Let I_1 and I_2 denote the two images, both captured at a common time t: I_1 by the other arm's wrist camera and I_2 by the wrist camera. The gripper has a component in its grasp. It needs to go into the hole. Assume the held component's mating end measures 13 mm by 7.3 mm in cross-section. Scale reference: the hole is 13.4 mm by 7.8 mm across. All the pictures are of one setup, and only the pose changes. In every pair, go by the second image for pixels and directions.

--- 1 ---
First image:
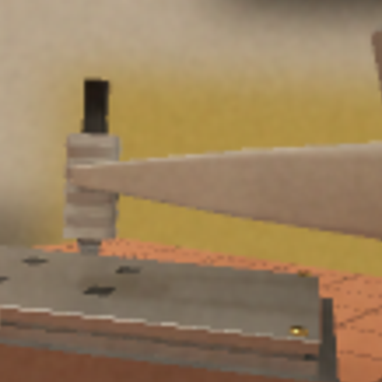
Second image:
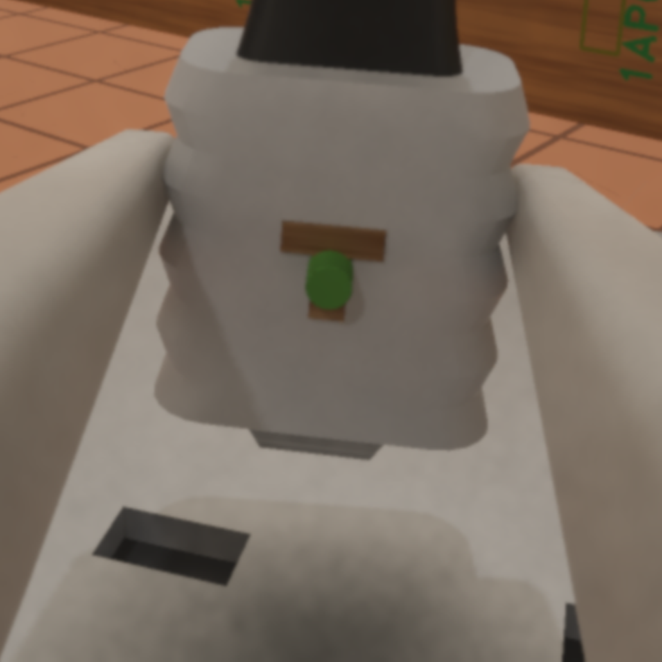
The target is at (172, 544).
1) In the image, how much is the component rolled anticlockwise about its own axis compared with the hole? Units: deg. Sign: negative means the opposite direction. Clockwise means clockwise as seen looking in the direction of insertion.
11.1
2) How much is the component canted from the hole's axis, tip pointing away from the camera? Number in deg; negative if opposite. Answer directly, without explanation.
-0.3

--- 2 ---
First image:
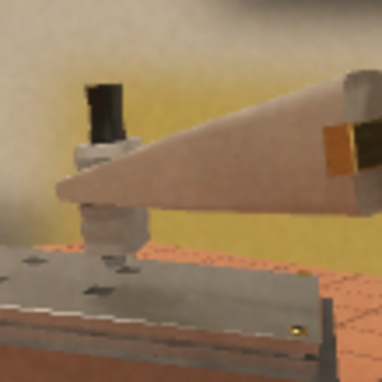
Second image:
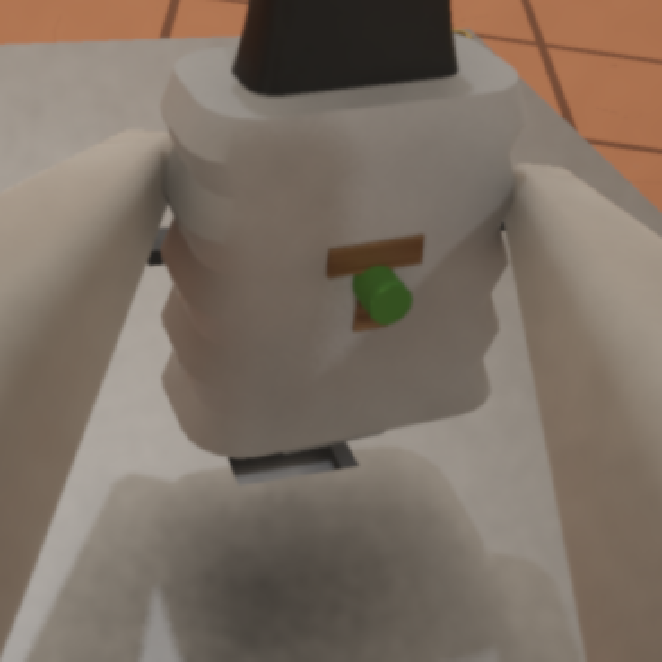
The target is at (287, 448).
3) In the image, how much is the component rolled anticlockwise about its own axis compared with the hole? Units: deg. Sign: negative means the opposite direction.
-0.5
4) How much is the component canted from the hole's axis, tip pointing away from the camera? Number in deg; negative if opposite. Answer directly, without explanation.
-4.7

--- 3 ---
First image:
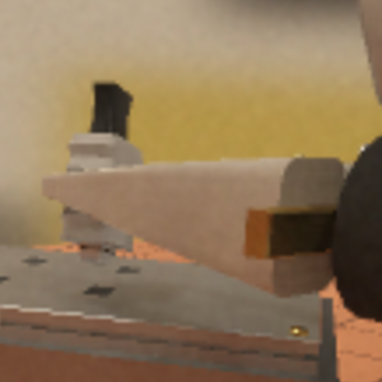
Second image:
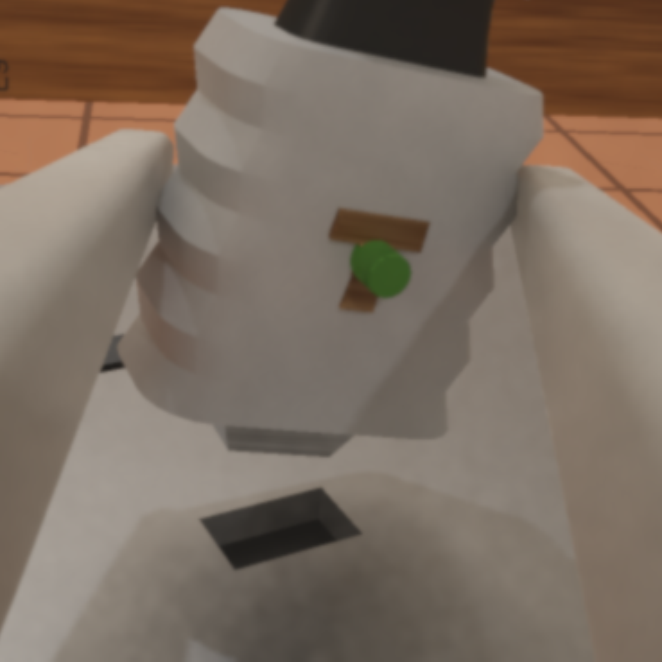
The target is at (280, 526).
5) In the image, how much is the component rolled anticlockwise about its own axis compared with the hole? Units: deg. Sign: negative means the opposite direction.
-7.4
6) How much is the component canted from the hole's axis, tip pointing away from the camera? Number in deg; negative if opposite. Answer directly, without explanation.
-7.0

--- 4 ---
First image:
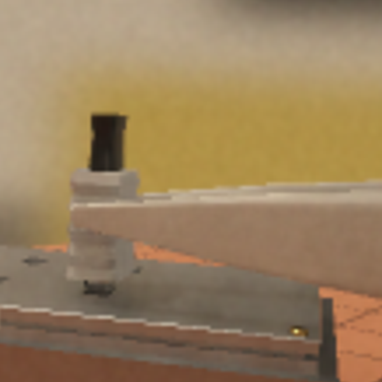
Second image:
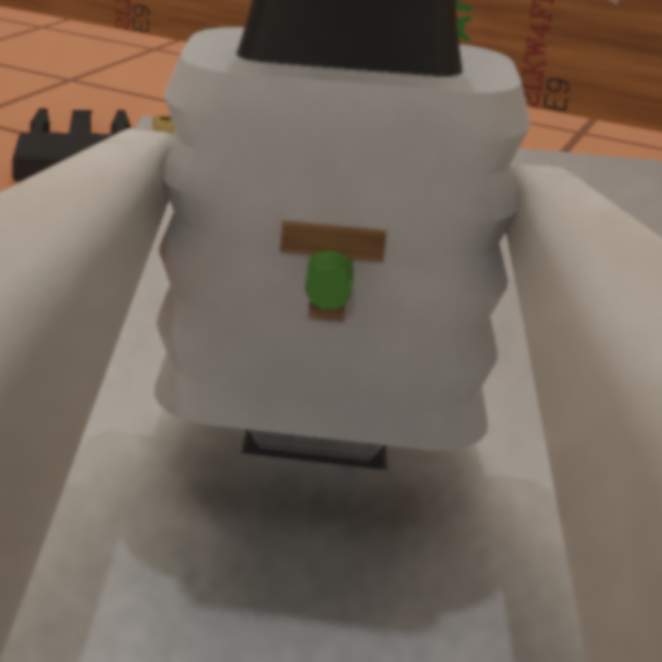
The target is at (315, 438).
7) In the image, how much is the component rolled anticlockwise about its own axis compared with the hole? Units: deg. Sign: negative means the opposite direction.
0.0
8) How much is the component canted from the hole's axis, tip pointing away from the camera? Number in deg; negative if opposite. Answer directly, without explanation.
0.0

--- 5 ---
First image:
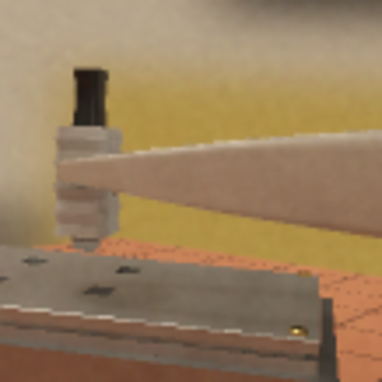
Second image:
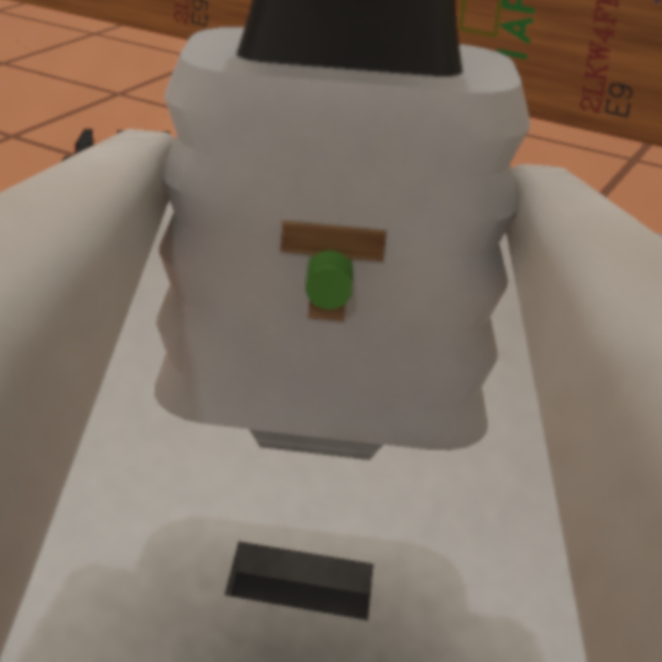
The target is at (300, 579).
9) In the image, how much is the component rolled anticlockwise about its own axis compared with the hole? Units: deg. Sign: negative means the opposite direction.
3.4
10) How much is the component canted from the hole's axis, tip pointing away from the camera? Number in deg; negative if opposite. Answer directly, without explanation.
-1.7

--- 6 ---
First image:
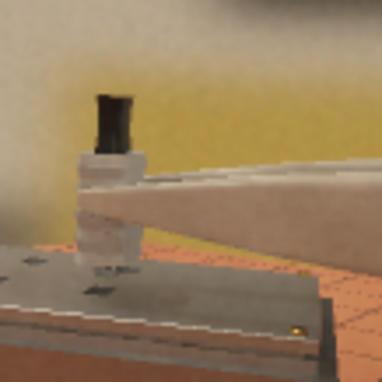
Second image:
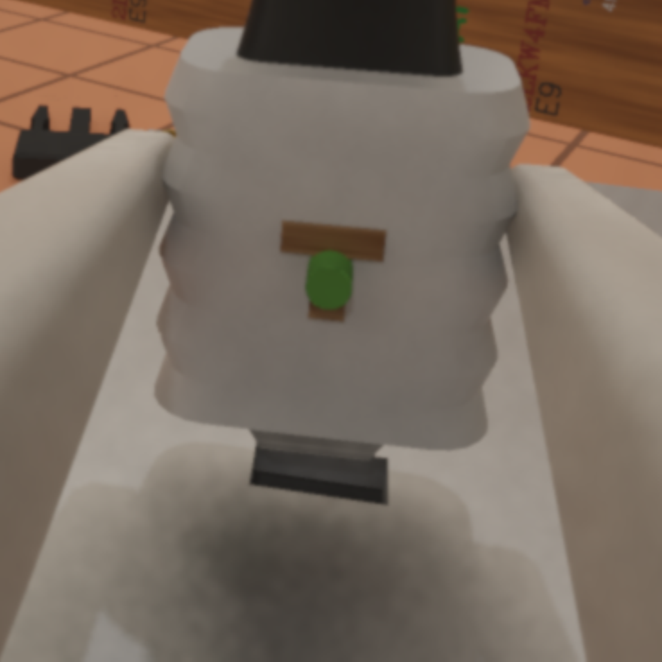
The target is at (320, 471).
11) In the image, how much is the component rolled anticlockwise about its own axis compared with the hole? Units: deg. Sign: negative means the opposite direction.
0.0
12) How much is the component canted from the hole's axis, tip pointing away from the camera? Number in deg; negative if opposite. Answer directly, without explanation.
-0.5
